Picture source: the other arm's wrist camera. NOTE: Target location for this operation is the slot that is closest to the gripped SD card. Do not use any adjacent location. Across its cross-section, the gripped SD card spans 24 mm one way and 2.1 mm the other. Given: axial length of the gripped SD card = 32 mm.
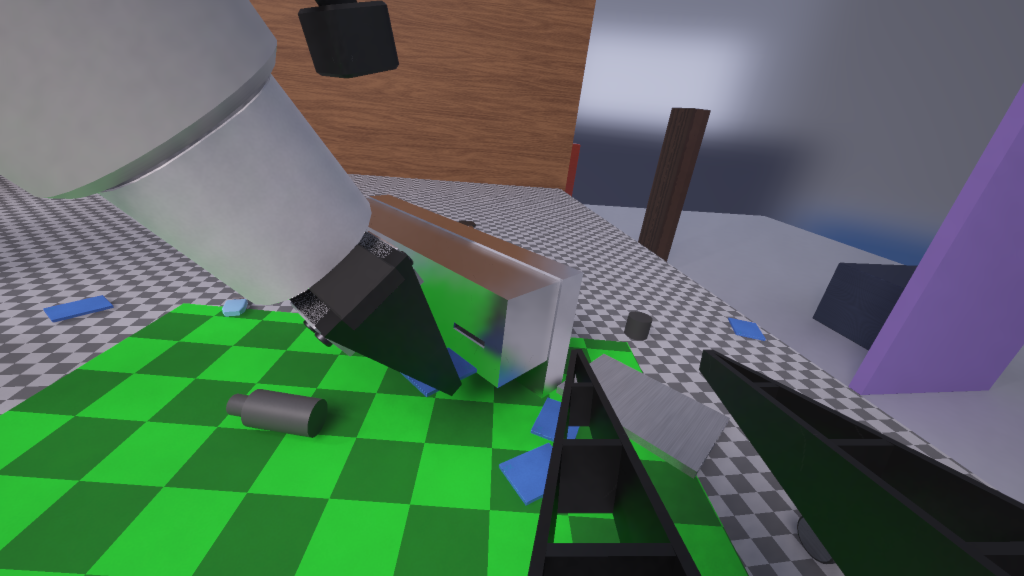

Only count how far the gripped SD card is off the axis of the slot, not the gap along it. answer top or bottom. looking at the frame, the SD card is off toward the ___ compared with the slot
bottom
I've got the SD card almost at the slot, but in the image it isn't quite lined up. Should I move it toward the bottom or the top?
top
